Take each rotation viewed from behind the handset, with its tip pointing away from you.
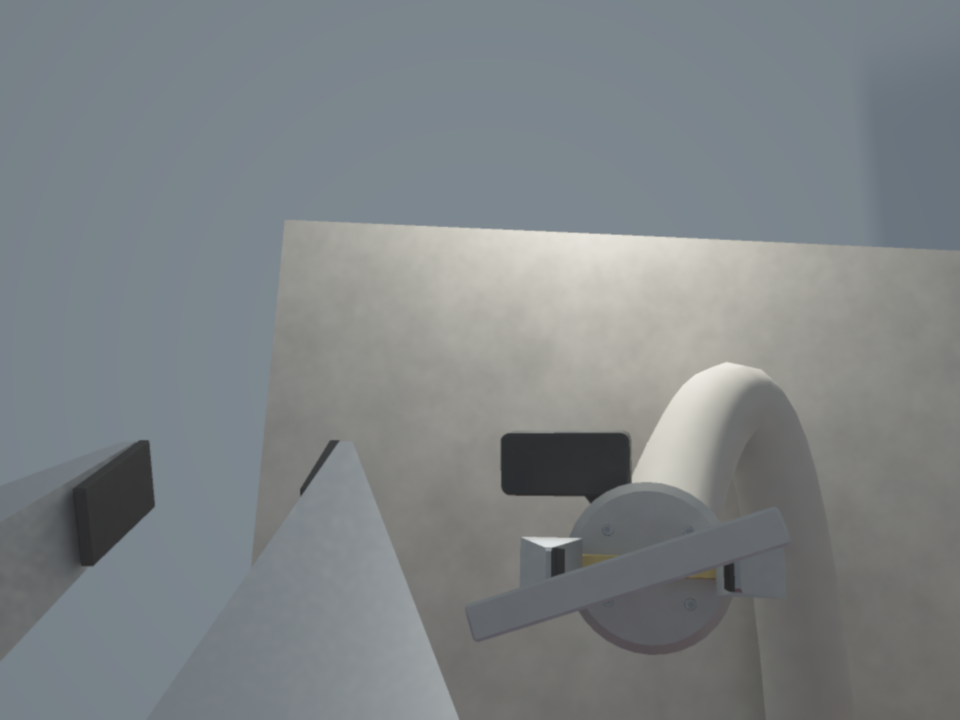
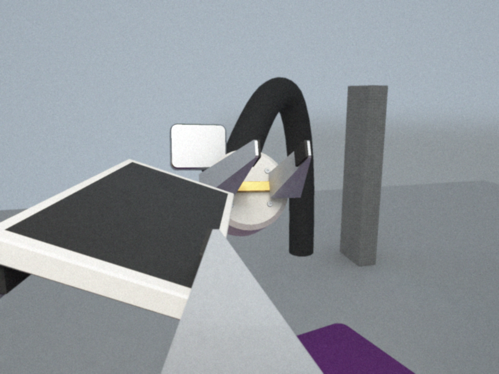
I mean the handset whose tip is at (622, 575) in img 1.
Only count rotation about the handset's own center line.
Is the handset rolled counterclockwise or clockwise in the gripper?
Clockwise
